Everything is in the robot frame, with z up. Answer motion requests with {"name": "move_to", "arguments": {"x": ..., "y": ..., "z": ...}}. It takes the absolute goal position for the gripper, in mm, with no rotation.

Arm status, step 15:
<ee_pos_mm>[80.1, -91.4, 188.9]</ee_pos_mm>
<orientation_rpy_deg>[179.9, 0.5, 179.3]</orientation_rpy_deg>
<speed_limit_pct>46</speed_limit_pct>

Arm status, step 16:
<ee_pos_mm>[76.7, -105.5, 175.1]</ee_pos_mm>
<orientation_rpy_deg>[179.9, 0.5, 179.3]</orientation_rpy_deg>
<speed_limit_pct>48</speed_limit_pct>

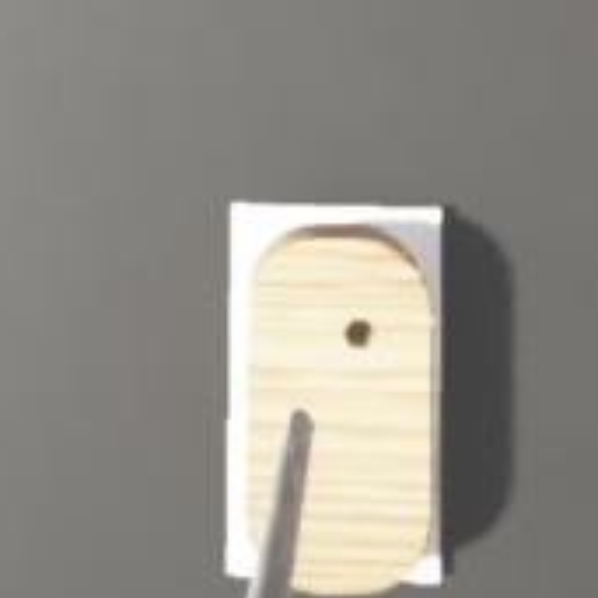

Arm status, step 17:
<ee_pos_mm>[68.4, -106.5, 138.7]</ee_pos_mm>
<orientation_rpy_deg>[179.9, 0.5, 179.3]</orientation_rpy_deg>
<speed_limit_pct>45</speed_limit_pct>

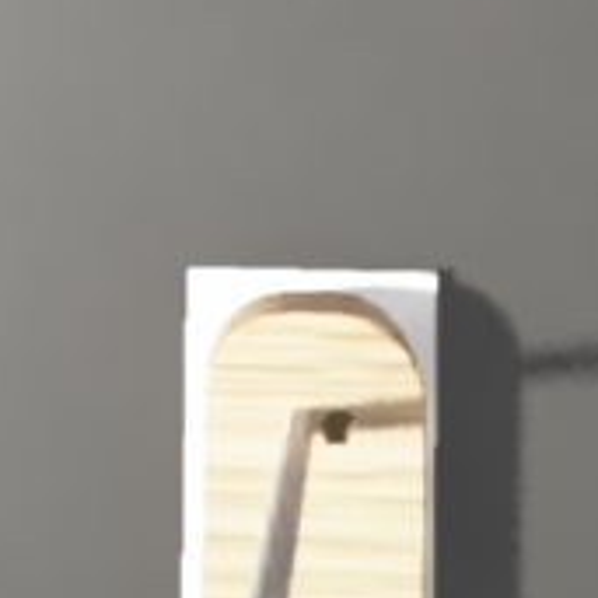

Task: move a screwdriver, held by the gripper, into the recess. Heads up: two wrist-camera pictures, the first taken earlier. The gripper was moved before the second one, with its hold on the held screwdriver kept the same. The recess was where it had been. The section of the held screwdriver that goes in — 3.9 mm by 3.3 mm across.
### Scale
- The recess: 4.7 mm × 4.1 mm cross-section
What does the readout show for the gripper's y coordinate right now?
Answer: -106.5 mm
